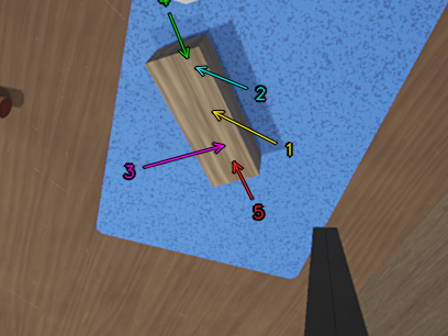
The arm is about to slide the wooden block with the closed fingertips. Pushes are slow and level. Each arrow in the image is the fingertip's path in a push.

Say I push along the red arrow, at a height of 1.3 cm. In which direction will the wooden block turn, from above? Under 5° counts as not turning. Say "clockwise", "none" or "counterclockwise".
none
